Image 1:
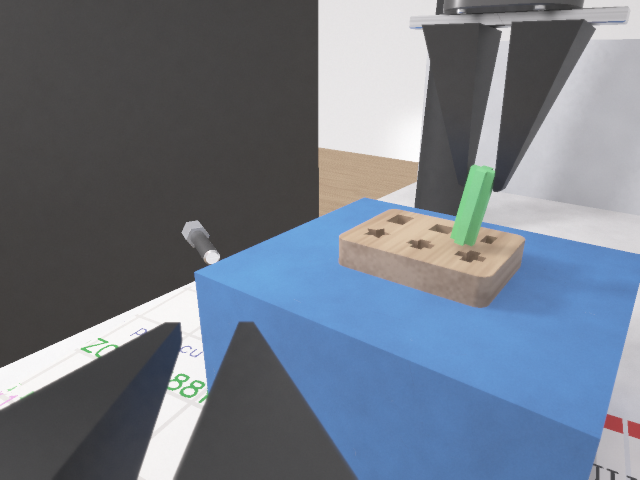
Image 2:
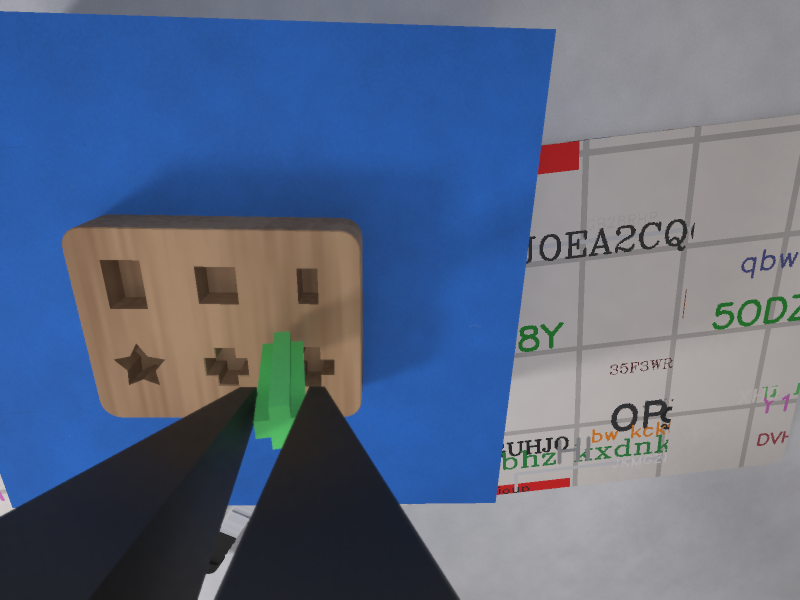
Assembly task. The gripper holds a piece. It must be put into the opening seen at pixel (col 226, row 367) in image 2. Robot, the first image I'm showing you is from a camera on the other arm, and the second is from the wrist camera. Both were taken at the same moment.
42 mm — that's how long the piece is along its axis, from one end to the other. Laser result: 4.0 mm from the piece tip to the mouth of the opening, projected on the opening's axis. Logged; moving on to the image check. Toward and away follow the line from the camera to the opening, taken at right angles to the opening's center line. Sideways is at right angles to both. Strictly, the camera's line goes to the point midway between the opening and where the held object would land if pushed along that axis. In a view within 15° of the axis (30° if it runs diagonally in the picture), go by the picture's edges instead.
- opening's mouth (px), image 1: [420, 243]
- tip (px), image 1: [462, 240]
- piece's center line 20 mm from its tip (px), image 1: [472, 208]
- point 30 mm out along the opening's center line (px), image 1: [425, 193]
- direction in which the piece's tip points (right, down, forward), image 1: [-0.13, 0.88, 0.46]
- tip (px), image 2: [283, 349]
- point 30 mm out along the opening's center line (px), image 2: [197, 419]
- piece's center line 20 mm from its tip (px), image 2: [282, 381]
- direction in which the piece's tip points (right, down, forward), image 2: [-0.20, -0.38, 0.90]
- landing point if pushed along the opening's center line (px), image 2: [285, 343]
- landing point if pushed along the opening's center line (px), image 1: [461, 247]

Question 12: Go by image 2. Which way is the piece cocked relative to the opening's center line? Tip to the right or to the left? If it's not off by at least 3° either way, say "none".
left

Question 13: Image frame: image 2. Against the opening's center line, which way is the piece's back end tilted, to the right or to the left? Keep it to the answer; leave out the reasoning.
right

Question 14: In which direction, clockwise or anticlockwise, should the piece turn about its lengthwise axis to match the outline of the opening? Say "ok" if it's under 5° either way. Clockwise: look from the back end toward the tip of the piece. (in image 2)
ok

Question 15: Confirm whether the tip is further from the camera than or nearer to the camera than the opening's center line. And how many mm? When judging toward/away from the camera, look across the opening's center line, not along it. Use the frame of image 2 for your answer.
17 mm nearer

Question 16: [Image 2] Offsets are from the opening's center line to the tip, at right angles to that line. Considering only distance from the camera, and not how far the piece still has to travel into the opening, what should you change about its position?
Move it farther from the camera

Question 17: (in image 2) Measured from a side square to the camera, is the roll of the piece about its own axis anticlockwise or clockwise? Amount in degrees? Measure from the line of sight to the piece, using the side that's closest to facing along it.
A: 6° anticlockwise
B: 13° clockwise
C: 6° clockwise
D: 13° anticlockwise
A

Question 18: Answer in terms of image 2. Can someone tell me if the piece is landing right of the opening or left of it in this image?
It's landing right of it.

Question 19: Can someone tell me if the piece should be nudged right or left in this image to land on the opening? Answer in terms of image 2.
It should be nudged left.

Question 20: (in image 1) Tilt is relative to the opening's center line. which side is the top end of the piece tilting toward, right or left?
right
